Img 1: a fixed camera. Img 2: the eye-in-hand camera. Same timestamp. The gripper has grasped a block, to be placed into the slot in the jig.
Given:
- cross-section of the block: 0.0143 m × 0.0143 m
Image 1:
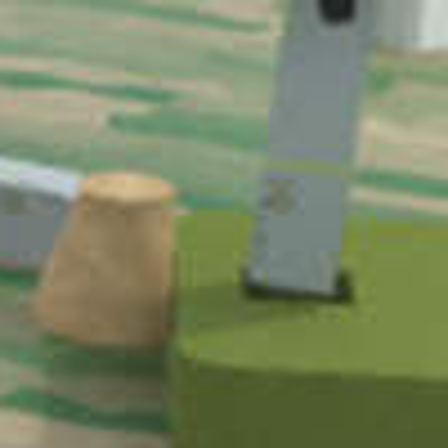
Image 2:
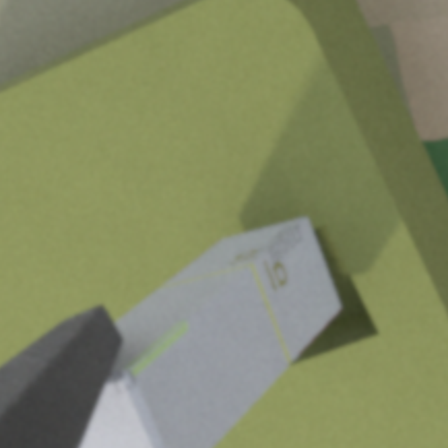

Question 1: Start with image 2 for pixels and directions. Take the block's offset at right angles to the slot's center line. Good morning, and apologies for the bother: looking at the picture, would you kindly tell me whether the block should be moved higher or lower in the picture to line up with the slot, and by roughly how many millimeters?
Lower, by 5.8 mm
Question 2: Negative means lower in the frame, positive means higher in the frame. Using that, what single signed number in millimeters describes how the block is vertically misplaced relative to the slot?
+5.8 mm
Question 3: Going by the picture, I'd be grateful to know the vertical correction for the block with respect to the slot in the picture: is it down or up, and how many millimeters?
Down, 5.8 mm
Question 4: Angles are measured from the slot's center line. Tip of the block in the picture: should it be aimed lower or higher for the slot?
higher
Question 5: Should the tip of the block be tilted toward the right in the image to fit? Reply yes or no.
no
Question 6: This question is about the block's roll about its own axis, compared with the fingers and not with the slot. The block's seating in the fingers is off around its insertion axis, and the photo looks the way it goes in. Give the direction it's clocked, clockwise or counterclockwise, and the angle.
clockwise, 5°
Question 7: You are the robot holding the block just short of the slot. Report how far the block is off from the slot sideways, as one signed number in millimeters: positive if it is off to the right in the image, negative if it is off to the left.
-1.1 mm
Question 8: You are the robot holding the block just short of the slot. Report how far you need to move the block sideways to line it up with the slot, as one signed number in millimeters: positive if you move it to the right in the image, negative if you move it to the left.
+1.1 mm
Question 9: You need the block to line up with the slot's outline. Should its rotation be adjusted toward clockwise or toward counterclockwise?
It should be adjusted toward counterclockwise.
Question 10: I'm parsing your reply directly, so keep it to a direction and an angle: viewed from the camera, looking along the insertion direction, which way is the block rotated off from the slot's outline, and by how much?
clockwise 5°
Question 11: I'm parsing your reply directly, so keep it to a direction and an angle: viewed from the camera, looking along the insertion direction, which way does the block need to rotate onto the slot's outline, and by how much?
counterclockwise 5°
